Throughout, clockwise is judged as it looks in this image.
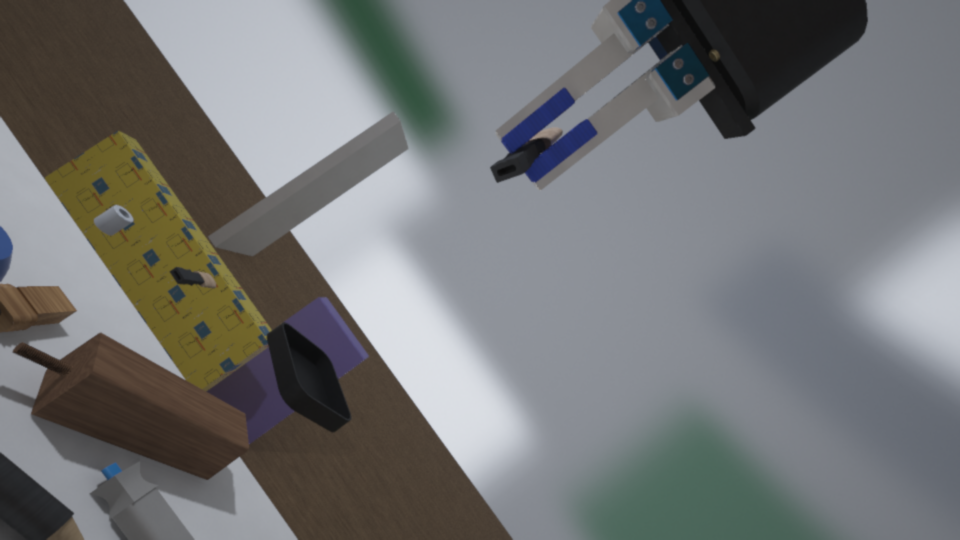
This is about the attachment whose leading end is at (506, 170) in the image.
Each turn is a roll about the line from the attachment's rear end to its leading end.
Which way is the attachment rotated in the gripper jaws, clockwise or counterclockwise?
clockwise
